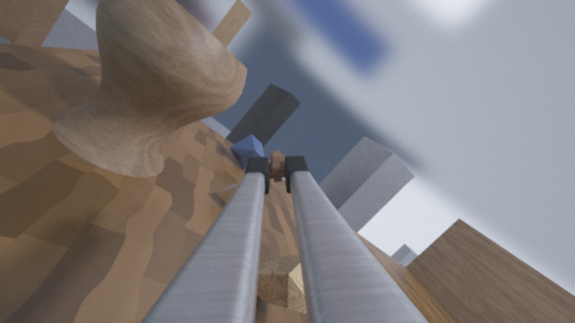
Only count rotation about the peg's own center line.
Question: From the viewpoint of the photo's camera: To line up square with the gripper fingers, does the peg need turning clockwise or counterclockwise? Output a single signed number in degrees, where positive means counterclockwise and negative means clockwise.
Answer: -5

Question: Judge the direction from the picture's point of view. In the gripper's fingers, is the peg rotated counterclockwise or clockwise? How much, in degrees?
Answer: Counterclockwise, 5°
